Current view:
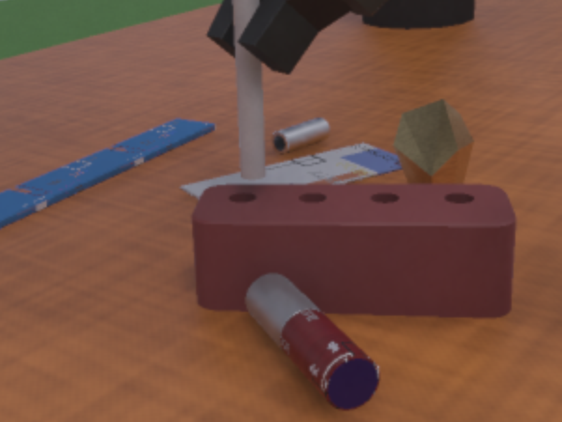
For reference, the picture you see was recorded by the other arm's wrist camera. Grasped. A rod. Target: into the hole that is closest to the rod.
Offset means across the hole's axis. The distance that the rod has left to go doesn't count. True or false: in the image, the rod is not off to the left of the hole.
True

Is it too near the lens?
No
